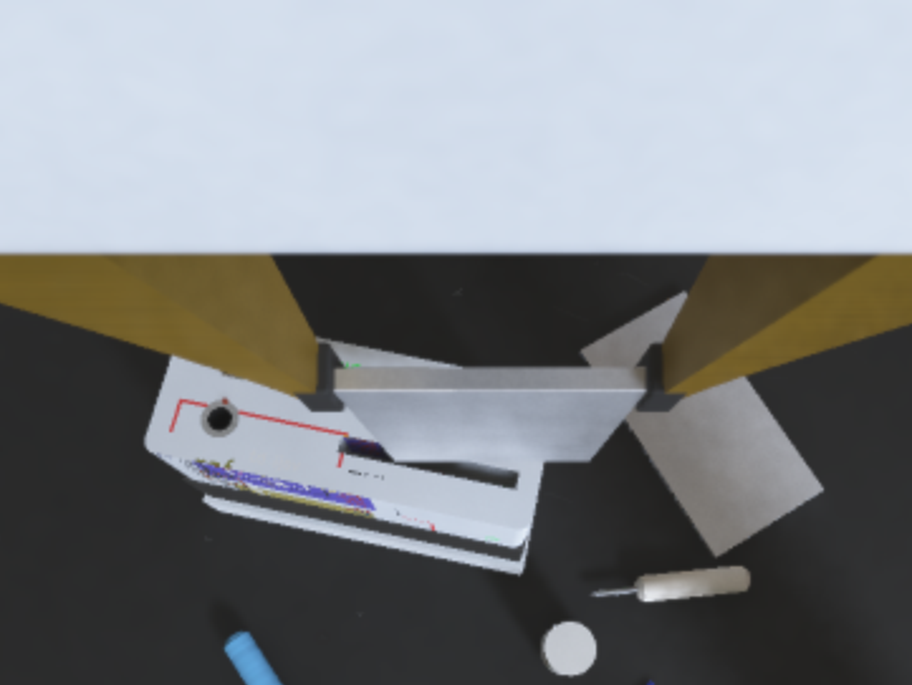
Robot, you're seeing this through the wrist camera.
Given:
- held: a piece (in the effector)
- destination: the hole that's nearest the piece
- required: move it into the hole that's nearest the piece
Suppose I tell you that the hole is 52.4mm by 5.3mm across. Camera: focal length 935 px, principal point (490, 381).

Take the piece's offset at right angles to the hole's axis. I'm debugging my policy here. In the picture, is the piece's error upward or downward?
Downward
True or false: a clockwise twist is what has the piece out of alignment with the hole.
False
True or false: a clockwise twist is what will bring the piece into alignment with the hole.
True
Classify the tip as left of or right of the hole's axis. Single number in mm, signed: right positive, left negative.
17.9
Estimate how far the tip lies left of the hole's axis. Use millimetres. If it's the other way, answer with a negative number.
-17.9
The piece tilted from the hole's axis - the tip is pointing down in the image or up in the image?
Up
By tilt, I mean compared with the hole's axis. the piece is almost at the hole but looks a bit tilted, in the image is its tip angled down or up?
its tip is angled up.
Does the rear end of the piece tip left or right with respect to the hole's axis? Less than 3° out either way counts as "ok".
ok
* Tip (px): (492, 453)
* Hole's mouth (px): (428, 462)
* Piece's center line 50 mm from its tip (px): (491, 423)
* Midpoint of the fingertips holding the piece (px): (490, 389)
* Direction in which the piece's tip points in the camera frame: [0.01, 0.20, 0.98]
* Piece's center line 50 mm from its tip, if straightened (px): (496, 403)
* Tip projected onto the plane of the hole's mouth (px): (490, 470)
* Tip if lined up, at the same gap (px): (424, 445)
